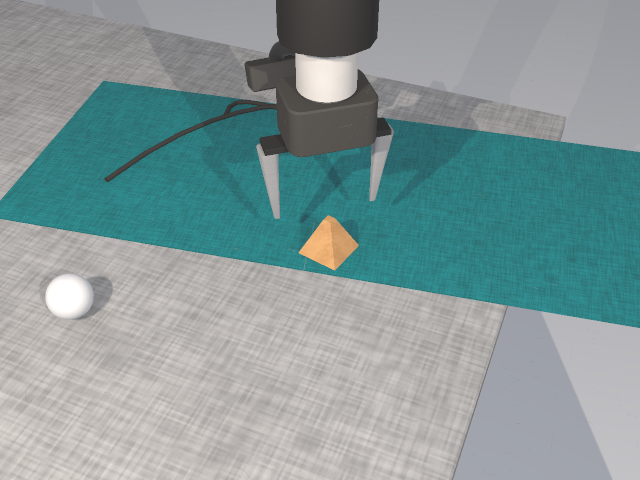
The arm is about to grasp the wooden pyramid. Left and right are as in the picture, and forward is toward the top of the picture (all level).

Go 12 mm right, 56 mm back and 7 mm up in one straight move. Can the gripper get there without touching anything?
Yes
